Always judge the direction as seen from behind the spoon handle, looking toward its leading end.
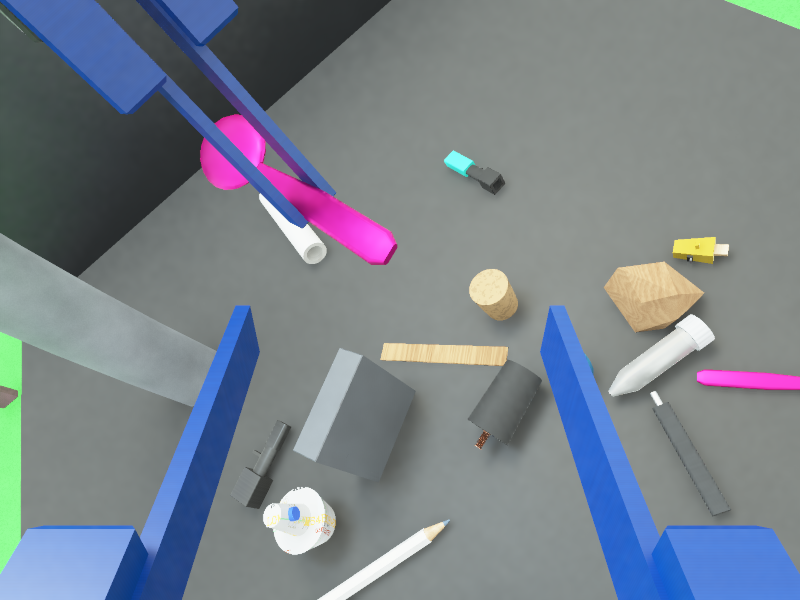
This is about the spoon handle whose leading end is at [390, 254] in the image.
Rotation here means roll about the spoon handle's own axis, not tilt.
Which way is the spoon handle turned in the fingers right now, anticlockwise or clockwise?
clockwise

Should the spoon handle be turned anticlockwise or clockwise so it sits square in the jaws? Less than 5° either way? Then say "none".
anticlockwise
